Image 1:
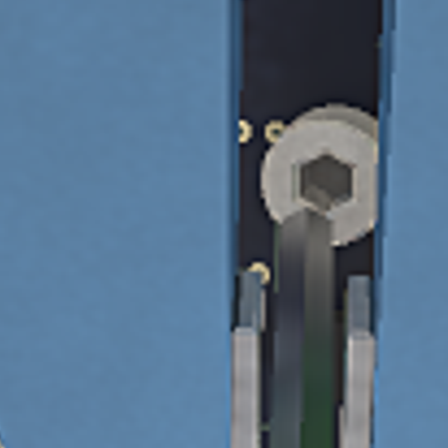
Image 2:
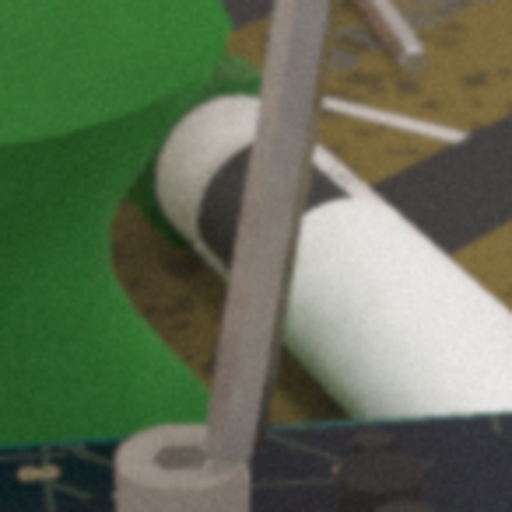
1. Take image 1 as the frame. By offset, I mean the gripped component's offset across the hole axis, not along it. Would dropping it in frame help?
No
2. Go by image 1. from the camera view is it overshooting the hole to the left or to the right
to the left
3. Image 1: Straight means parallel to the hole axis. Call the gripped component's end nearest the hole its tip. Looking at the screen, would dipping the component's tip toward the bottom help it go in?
Yes
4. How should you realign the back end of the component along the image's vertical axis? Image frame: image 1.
Tilt it up
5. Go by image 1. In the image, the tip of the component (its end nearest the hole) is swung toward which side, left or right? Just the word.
left
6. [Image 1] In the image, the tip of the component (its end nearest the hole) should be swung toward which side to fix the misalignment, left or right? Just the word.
right
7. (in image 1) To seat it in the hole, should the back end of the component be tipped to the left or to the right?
left
